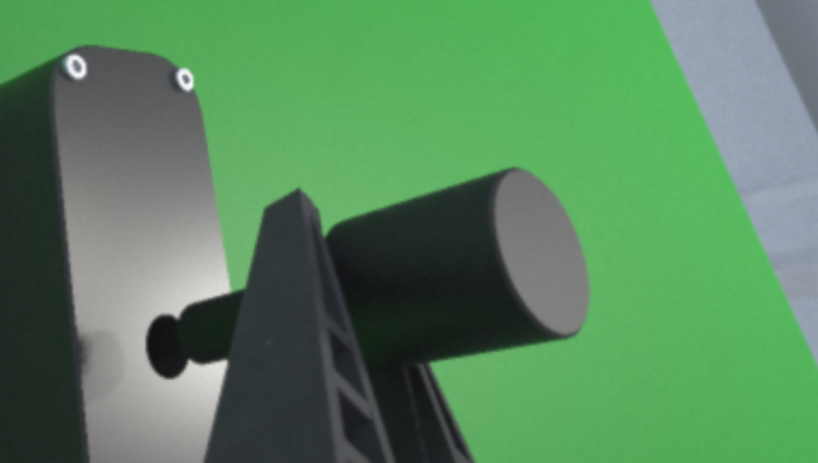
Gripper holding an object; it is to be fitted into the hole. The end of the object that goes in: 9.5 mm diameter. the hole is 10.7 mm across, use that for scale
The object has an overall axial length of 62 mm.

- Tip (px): [199, 333]
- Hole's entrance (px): [168, 346]
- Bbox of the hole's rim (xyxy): [145, 313, 190, 379]
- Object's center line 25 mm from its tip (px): [313, 305]
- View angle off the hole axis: 44 degrees
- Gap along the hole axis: 0.014 m
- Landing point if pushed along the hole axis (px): [142, 343]
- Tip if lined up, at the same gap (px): [225, 336]
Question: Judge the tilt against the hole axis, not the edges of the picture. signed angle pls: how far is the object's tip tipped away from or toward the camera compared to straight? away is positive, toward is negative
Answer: +4°
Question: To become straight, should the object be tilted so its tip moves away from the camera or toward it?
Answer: It should be tilted so its tip moves toward the camera.
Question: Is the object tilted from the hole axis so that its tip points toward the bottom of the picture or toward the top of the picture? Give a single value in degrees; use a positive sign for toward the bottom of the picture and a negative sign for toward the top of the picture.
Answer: 3
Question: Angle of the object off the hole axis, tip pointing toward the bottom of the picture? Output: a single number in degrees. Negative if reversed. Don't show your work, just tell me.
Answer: 3
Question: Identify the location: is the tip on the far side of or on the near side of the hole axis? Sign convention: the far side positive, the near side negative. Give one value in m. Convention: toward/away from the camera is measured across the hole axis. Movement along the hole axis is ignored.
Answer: -0.006
